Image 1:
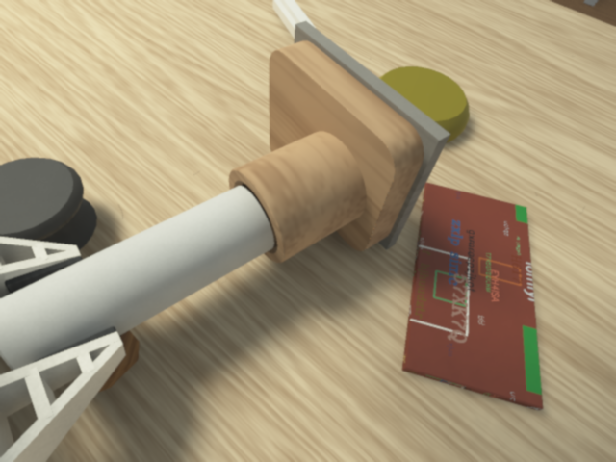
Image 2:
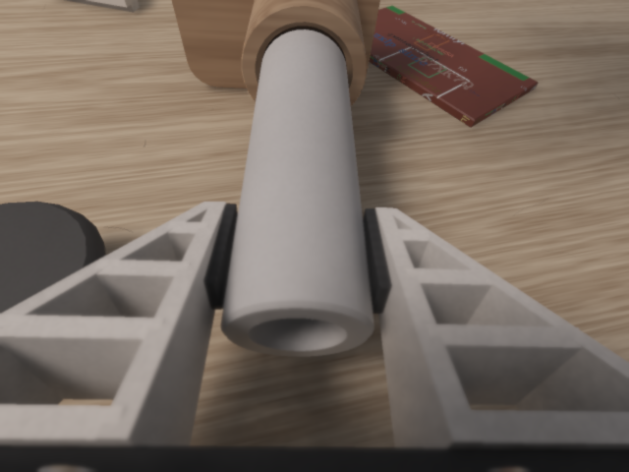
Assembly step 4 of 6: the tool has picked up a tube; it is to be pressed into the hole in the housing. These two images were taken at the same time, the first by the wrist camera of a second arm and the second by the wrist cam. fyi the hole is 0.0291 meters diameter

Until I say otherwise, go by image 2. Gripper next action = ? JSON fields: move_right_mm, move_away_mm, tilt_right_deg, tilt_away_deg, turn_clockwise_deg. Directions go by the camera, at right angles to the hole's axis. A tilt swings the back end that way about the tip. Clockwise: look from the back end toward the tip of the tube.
{"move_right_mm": 0.0, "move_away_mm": 0.0, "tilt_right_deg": 0, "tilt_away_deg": 0, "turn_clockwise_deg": 0}
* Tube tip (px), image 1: (254, 218)
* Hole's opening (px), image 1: (254, 217)
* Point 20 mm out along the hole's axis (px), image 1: (210, 240)
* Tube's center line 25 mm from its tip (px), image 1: (198, 247)
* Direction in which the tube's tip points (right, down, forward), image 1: [0.80, -0.46, 0.38]
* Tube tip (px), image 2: (304, 75)
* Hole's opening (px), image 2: (304, 74)
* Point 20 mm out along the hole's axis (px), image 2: (303, 110)
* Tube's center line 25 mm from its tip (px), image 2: (302, 121)
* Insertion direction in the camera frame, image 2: [0.00, -0.82, 0.57]
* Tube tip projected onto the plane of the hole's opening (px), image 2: (304, 74)
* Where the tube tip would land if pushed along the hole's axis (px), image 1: (254, 217)
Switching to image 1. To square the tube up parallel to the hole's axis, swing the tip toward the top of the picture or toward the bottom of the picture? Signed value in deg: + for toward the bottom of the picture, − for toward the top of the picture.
0
